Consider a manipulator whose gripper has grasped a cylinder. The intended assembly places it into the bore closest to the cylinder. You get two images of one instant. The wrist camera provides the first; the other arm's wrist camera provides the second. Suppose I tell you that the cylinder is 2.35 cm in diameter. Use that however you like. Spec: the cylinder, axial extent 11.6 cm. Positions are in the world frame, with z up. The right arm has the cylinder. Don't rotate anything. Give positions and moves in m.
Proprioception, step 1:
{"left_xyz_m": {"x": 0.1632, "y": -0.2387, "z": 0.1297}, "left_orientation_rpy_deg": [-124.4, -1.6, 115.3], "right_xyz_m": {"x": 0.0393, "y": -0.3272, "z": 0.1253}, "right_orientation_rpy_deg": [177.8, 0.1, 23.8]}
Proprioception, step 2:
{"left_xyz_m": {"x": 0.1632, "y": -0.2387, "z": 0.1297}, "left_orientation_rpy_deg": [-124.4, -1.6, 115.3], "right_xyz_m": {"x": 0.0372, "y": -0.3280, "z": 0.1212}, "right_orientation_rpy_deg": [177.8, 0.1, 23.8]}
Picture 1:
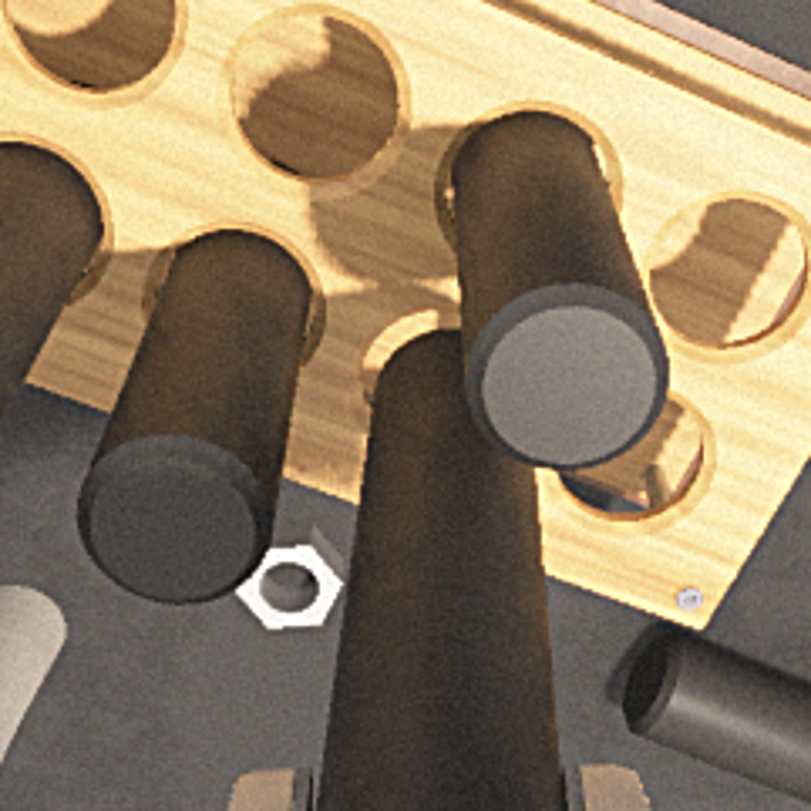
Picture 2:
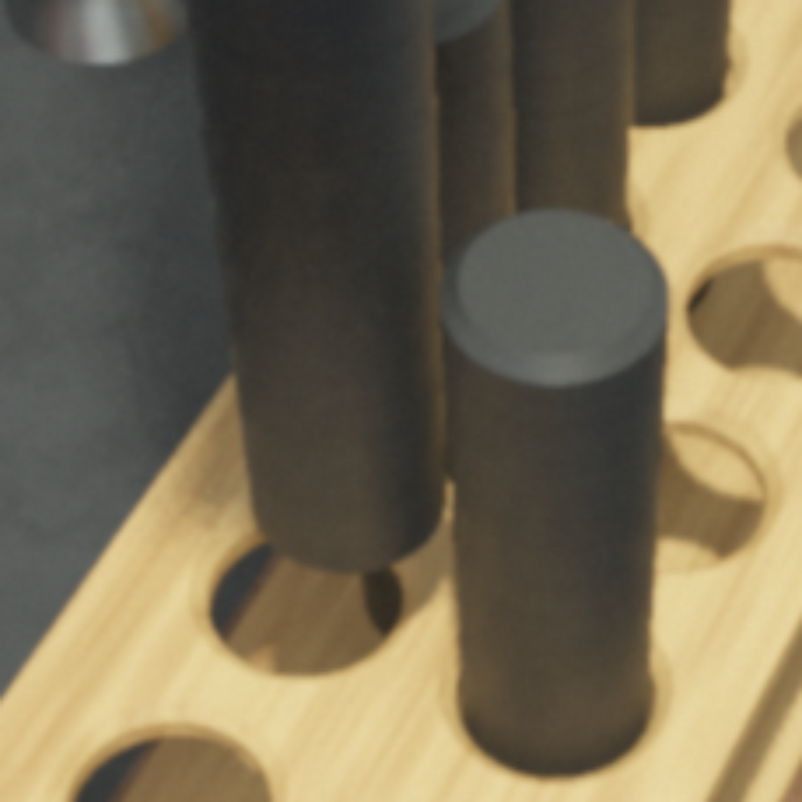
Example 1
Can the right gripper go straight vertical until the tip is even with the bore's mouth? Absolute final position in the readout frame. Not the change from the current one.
{"x": 0.0372, "y": -0.3280, "z": 0.1027}
